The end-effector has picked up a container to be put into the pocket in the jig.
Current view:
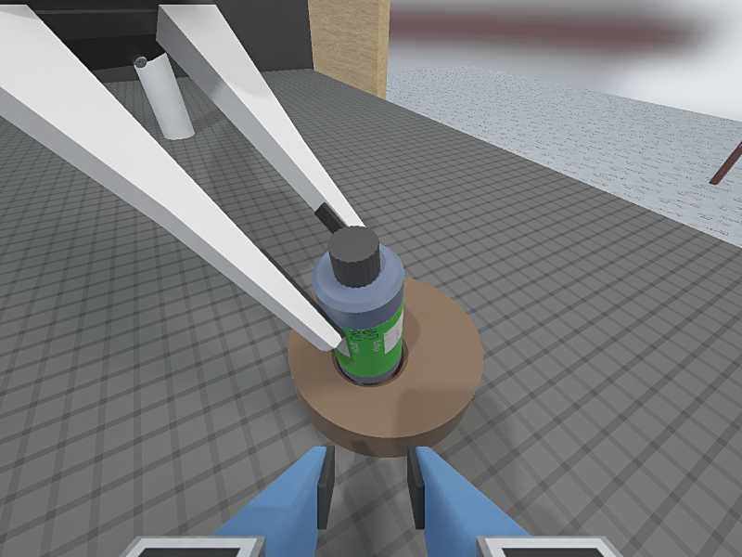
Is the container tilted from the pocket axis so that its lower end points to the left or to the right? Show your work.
Lower end at (369, 353)
50 mm back along its center line: (360, 291)
If it were straight, that would be at (371, 274)
The difference has a component of 10.2 px to the left
At about 2.76 px/mm, that's 10.2 / 2.76 = 3.7 mm
Its top leans asin(3.7 / 50) = 4° that way, so its lower end points to the right
Answer: right
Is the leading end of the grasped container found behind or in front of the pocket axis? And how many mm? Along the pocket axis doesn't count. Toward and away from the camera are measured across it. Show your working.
Lower end at (369, 353), pocket at (370, 351)
Gap along the axis ≈ 2.5 mm
Pushed straight in, it lands at (369, 356)
Its miss has a component of 4.6 px toward the viewer
Scale that way ≈ 1.74 px/mm
Offset = 4.6 / 1.74 = 2.6 mm
Answer: 2.6 mm in front
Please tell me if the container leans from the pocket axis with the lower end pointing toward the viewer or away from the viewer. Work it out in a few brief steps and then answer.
Lower end at (369, 353)
50 mm back along its center line: (360, 291)
If it were straight, that would be at (371, 274)
The difference has a component of 15.3 px toward the viewer
At about 1.88 px/mm, that's 15.3 / 1.88 = 8.1 mm
Its top leans asin(8.1 / 50) = 9° that way, so its lower end points away from the viewer
Answer: away
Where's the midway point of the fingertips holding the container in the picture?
(363, 306)
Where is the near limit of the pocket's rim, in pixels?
(369, 383)
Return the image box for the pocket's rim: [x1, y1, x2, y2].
[335, 324, 404, 383]
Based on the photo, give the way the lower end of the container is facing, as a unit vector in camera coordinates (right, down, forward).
[0.06, 0.62, 0.78]
